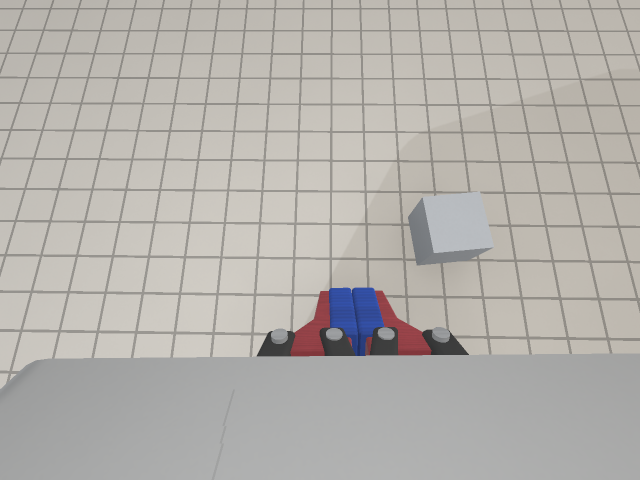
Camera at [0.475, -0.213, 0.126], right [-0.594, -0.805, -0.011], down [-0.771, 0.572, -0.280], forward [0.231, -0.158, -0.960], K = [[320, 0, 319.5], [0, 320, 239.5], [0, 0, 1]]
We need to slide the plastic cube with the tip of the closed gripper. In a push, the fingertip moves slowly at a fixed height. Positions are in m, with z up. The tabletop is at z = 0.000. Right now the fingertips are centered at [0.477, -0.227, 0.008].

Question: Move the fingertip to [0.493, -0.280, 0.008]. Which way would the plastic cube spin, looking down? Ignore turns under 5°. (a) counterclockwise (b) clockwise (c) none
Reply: b

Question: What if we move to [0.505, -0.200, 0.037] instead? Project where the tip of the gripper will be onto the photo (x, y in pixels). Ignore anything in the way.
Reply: [221, 271]

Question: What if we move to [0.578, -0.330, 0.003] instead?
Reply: [387, 16]

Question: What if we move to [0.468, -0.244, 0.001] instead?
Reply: [398, 298]

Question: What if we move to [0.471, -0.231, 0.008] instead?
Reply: [369, 310]
